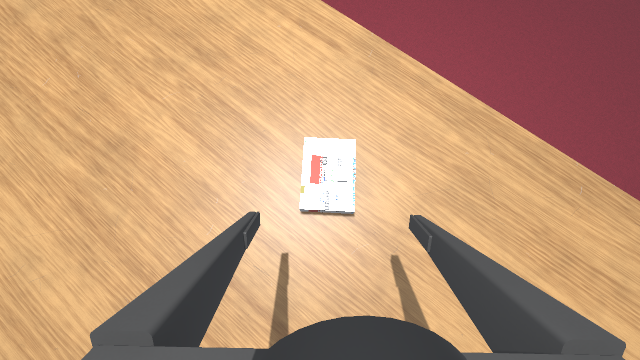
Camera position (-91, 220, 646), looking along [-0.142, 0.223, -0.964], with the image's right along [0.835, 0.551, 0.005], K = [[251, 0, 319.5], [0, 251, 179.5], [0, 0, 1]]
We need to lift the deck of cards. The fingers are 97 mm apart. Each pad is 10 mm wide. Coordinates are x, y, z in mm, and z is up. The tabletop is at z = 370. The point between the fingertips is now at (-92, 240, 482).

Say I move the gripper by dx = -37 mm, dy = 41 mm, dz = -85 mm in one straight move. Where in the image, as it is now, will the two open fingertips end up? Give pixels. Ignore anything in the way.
(273, 175) and (367, 176)

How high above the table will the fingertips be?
27 mm

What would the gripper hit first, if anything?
Nothing
